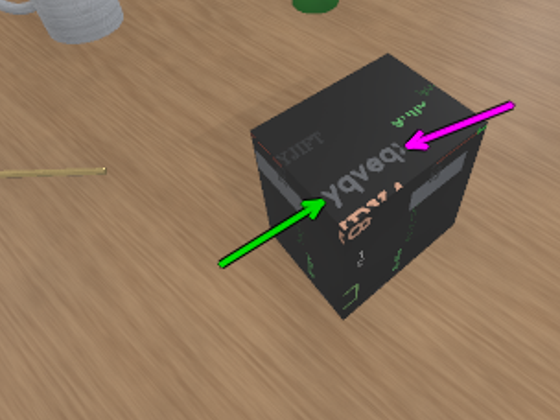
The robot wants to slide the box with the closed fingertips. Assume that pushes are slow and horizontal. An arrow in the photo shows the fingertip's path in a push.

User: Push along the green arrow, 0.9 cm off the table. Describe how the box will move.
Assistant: It slides, and turns clockwise by about 25° (seen from above).
